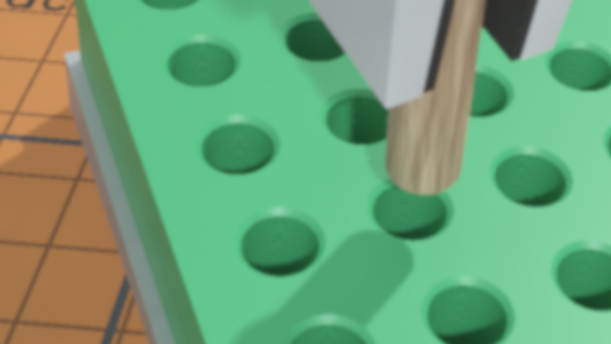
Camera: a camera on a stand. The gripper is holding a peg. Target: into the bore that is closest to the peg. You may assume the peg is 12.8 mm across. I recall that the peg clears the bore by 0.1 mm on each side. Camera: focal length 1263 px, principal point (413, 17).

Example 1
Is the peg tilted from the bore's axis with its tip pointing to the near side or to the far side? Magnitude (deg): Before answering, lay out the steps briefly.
Tip at (422, 170)
10 mm back along its center line: (426, 131)
If it were straight, that would be at (428, 127)
The difference has a component of 3.9 px to the near side
At about 4.35 px/mm, that's 3.9 / 4.35 = 0.9 mm
Its rear end leans asin(0.9 / 10) = 5° that way, so its tip points to the far side
Answer: 5 degrees to the far side
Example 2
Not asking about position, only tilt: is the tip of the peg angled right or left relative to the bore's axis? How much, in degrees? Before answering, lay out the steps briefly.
Tip at (422, 170)
10 mm back along its center line: (426, 131)
If it were straight, that would be at (428, 127)
The difference has a component of 1.3 px left
At about 6.2 px/mm, that's 1.3 / 6.2 = 0.2 mm
Its rear end leans asin(0.2 / 10) = 1° that way, so its tip points right
Answer: 1 degree right
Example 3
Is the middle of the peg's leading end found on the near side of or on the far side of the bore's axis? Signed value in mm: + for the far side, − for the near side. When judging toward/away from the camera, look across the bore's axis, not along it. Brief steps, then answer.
Tip at (422, 170), bore at (410, 207)
Gap along the axis ≈ 11.2 mm
Pushed straight in, it lands at (416, 215)
Its miss has a component of 6.6 px to the near side
Scale that way ≈ 4.36 px/mm
Offset = 6.6 / 4.36 = 1.5 mm
Answer: -1.5
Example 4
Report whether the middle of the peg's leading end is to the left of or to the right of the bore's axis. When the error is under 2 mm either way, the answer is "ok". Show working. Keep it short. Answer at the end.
Tip at (422, 170), bore at (410, 207)
Gap along the axis ≈ 11.2 mm
Pushed straight in, it lands at (416, 215)
Its miss has a component of 6.9 px right
Scale that way ≈ 5.79 px/mm
Offset = 6.9 / 5.79 = 1.2 mm
Answer: ok
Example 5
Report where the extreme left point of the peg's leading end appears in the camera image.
(394, 166)
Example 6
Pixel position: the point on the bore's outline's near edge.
(406, 236)
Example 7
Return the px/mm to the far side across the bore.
4.3
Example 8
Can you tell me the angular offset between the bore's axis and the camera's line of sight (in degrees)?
42
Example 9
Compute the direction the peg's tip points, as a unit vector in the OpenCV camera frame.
[-0.06, 0.71, 0.70]
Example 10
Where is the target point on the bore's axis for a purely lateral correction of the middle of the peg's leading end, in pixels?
(416, 162)
